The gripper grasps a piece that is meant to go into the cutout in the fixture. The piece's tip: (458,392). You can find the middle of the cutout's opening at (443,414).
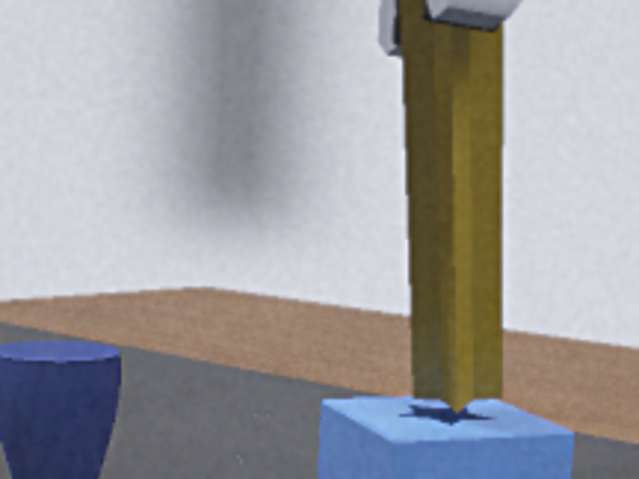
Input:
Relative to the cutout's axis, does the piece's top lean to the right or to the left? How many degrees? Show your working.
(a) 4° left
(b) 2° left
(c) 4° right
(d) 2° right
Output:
Tip at (458,392)
30 mm back along its center line: (454,146)
If it were straight, that would be at (475,140)
The difference has a component of 20.2 px to the left
At about 8.77 px/mm, that's 20.2 / 8.77 = 2.3 mm
Its top leans asin(2.3 / 30) = 4° that way, so its tip points to the right
Final answer: a
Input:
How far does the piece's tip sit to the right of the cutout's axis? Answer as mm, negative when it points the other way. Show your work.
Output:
Tip at (458,392), cutout at (443,414)
Gap along the axis ≈ 2.6 mm
Pushed straight in, it lands at (456,413)
Its miss has a component of 13.4 px to the right
Scale that way ≈ 8.2 px/mm
Offset = 13.4 / 8.2 = 1.6 mm
Final answer: 1.6
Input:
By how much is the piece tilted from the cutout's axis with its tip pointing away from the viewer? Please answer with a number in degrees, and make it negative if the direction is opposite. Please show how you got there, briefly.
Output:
If it were straight, the piece would be seen about 80° from end-on
It's seen about 66° from end-on
Its top leans 80 - 66 = 14° toward the viewer, so its tip points away from the viewer
Final answer: 14
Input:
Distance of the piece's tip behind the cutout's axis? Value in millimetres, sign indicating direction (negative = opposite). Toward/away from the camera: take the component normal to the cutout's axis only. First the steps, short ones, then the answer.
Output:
Tip at (458,392), cutout at (443,414)
Gap along the axis ≈ 2.6 mm
Pushed straight in, it lands at (456,413)
Its miss has a component of 1.2 px away from the viewer
Scale that way ≈ 1.62 px/mm
Offset = 1.2 / 1.62 = 0.7 mm
Final answer: 0.7
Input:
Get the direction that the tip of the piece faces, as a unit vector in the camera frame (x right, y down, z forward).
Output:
[0.04, 0.90, 0.43]
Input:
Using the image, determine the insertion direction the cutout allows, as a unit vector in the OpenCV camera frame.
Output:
[-0.05, 0.98, 0.22]
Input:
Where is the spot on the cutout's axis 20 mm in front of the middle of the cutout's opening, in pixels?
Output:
(453,249)
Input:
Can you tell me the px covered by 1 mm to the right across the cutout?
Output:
8.2
